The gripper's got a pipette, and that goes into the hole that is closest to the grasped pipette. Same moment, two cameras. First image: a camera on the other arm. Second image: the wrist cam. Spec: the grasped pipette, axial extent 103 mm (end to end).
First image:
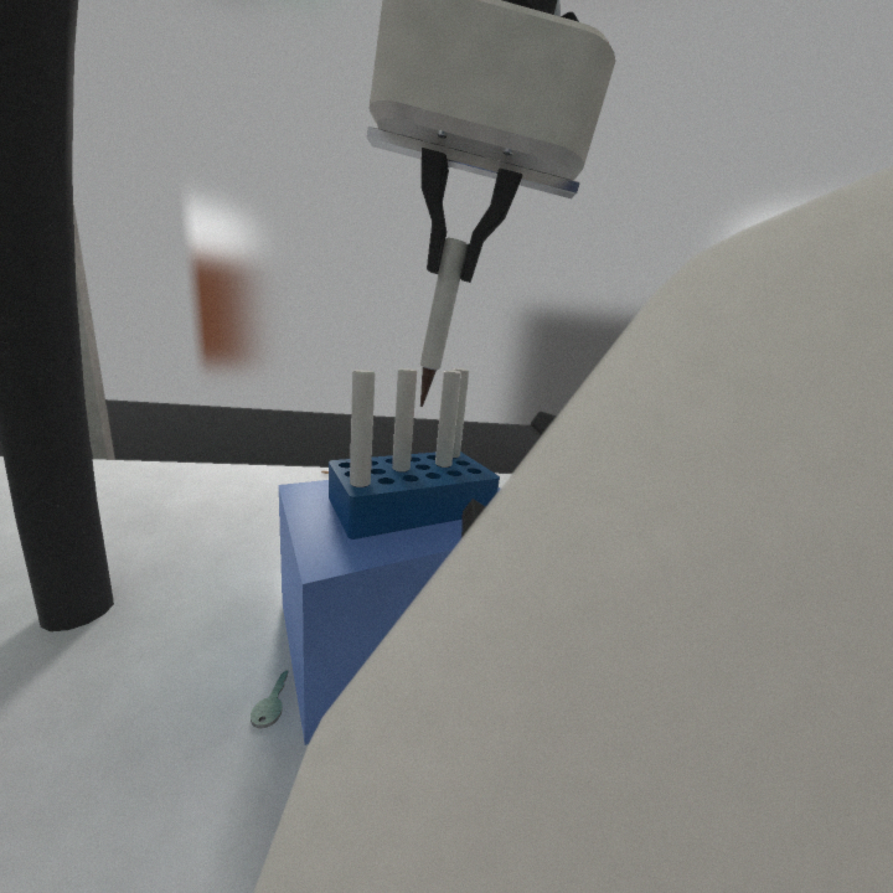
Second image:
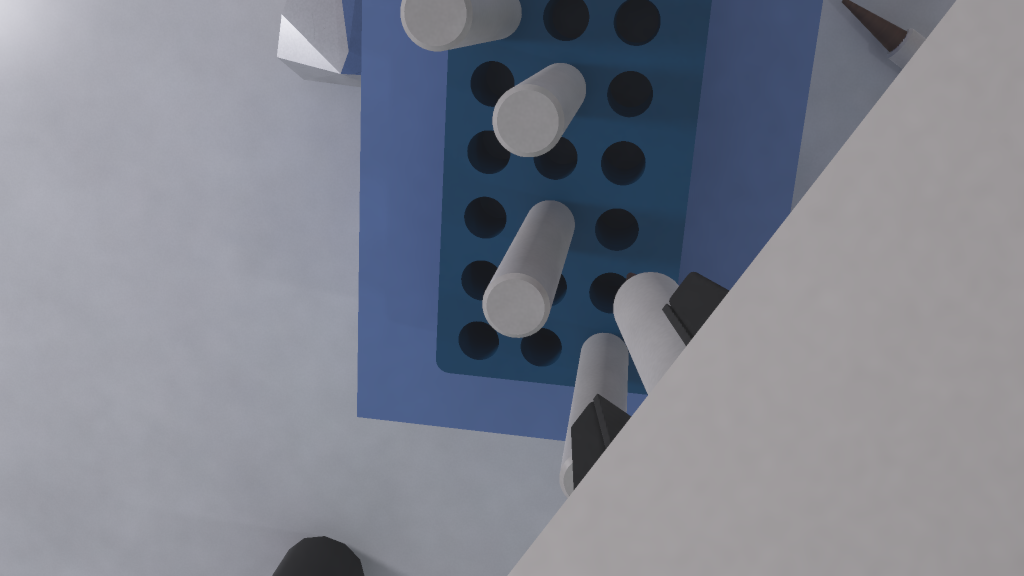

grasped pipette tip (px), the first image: (421, 406)
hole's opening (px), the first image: (410, 478)
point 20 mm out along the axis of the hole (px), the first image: (412, 452)
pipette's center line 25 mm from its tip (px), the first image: (429, 370)
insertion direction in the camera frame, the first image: [-0.10, 0.96, 0.27]
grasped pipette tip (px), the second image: (630, 276)
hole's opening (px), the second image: (616, 229)
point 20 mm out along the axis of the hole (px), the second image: (614, 247)
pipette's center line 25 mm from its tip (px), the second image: (647, 303)
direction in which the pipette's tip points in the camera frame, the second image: [0.00, -0.22, 0.98]
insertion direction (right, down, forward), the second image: [0.13, -0.29, 0.95]
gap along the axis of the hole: 54 mm
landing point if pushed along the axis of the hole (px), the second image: (632, 222)
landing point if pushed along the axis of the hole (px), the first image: (415, 480)
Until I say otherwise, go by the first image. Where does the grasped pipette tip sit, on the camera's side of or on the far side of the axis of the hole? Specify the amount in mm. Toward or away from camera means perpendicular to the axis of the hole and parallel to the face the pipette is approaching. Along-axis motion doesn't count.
3 mm to the camera's side
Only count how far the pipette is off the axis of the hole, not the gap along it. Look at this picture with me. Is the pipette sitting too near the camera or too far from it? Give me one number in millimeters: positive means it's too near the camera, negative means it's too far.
+3 mm
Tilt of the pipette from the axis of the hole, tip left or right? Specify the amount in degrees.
7 deg left
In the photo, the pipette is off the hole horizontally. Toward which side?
The right side
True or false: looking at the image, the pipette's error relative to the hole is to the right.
True
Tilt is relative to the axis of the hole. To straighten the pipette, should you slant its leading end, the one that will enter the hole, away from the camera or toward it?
toward
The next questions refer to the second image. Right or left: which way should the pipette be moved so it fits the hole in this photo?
left
